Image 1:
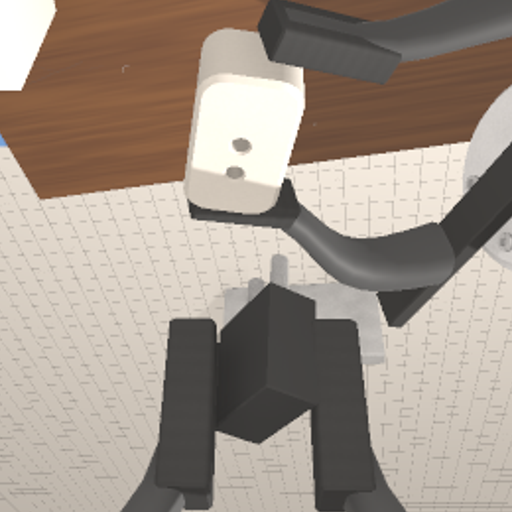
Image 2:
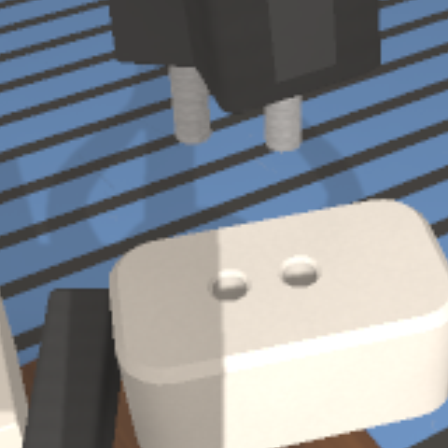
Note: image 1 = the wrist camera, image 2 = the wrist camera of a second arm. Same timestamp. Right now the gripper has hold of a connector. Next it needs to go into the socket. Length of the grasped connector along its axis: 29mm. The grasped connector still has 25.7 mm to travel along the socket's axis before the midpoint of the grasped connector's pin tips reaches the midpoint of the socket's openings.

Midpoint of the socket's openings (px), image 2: (264, 278)
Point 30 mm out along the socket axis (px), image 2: (245, 49)
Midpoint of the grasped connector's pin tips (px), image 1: (267, 271)
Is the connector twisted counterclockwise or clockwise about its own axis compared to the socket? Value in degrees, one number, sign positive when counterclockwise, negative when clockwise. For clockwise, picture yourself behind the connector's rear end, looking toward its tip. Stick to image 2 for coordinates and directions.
-21
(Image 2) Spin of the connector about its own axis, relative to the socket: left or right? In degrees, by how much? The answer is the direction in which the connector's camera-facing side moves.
Left, 21°
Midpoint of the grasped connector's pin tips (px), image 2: (238, 137)
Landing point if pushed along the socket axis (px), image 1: (268, 172)
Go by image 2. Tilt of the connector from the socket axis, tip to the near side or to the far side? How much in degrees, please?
Near side, 2°
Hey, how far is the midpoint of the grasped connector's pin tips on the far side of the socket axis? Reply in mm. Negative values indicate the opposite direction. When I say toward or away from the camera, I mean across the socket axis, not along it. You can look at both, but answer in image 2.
-7.3
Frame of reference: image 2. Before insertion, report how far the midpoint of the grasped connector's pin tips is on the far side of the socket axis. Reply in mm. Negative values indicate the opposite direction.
-7.3
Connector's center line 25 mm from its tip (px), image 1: (263, 395)
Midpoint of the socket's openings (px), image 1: (237, 160)
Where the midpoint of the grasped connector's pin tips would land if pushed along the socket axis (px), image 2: (256, 330)
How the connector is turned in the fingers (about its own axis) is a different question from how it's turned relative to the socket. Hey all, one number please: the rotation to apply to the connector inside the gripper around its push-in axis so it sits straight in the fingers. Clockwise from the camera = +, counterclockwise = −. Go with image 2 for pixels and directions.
-31°
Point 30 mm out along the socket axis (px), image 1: (230, 278)
